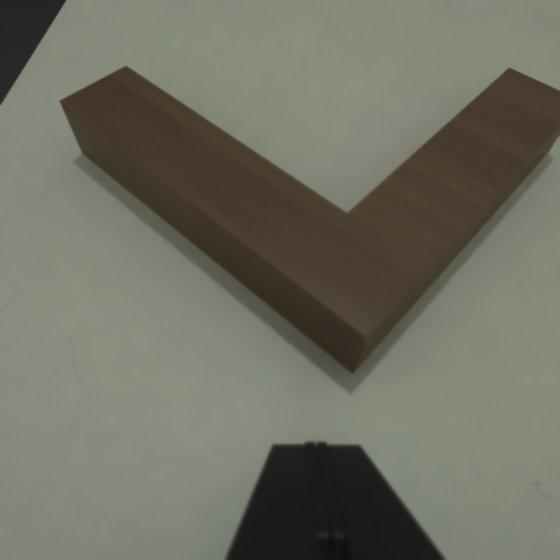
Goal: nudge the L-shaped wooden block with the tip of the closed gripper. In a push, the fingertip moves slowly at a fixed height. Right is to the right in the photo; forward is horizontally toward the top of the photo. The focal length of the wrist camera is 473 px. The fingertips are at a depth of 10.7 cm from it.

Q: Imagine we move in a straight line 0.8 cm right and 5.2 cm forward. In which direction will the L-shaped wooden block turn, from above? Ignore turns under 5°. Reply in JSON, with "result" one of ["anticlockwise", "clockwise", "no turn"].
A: {"result": "anticlockwise"}

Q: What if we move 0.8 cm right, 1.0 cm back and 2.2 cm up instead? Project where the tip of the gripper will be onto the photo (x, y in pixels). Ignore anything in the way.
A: [371, 489]

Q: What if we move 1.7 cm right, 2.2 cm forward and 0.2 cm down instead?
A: [377, 371]
